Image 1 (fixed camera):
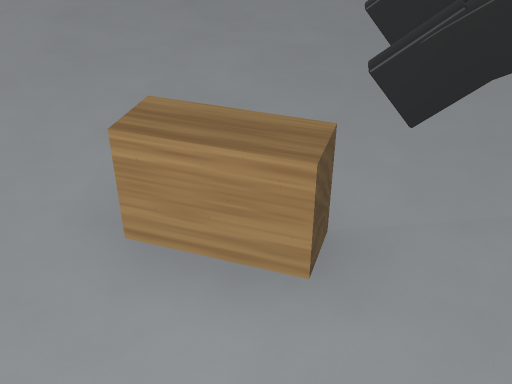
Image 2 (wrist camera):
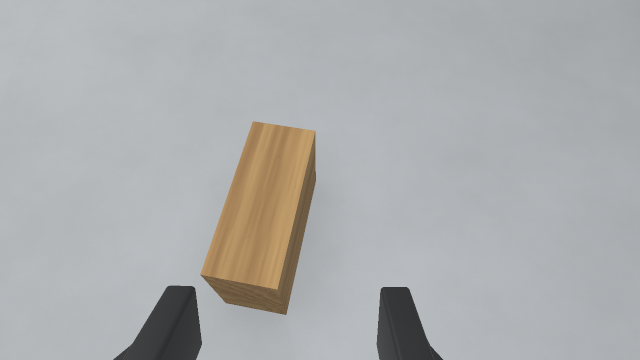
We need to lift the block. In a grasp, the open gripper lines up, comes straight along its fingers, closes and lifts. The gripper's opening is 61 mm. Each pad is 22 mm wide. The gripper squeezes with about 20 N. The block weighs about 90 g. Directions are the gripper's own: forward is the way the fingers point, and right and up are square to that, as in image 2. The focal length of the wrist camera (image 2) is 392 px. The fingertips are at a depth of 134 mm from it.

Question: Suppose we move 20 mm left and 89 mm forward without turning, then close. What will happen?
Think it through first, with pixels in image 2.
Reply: Open fingertips: (209, 208) and (319, 209)
Their height above the table: 22 mm
Way in: clear.
The fingers overlap it by 60 mm from their tips.
Width at the pads: 38 mm
Once gripped, the pads press on it head-on.
Weight: about 90 g
Center of mass: (269, 218)
The pads can hold that.
Answer: It's held firmly, and lifts cleanly.
